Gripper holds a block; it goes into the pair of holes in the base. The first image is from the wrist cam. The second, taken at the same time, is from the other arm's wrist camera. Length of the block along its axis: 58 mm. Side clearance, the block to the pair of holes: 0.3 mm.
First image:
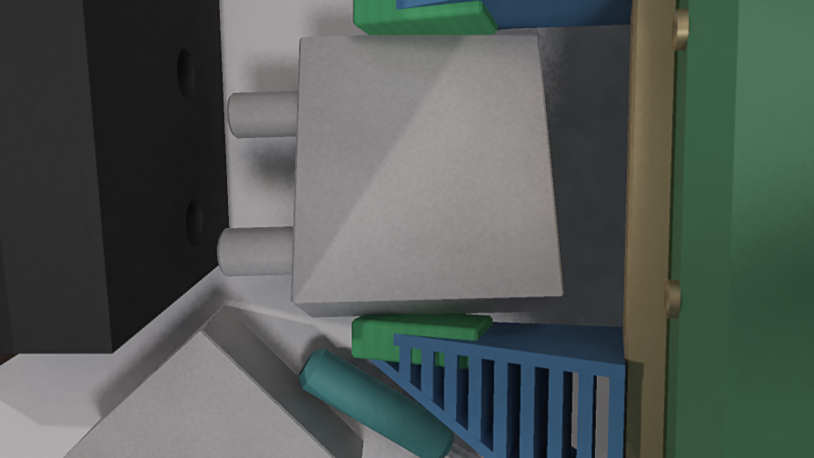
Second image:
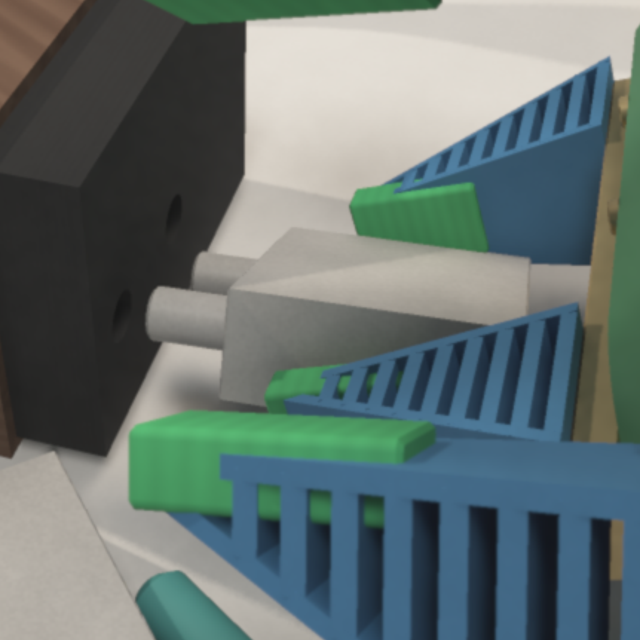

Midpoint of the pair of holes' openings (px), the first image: (190, 150)
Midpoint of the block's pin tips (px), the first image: (228, 181)
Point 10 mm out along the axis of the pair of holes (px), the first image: (244, 151)
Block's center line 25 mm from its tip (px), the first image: (361, 177)
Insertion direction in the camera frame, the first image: [-1.00, -0.01, -0.02]
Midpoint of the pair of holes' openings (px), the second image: (149, 265)
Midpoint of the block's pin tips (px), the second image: (176, 292)
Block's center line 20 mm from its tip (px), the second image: (290, 309)
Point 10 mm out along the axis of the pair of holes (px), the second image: (203, 275)
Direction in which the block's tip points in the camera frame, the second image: [-0.97, -0.14, 0.19]
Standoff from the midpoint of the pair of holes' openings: 6.9 mm
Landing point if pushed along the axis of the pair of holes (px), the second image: (138, 285)
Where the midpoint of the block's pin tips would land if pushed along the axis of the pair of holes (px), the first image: (192, 181)
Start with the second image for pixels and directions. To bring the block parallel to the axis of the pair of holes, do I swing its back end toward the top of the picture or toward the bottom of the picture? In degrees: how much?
Down, 3 deg
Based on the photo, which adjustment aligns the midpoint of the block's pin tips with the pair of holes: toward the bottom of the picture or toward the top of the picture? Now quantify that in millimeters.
Up, 3.8 mm
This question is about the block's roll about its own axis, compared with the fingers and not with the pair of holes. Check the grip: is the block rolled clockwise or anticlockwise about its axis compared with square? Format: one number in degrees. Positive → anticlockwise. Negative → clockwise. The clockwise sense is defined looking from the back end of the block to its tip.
-19
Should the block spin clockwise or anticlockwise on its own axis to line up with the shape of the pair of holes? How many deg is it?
Anticlockwise, 27 deg
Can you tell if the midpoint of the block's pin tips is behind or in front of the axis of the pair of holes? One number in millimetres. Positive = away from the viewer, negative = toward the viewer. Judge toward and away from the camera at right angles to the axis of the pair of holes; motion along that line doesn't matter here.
-4.3
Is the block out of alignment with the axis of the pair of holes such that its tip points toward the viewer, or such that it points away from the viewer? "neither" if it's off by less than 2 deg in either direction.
neither
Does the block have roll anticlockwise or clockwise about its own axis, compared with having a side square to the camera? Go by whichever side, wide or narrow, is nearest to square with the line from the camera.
Anticlockwise
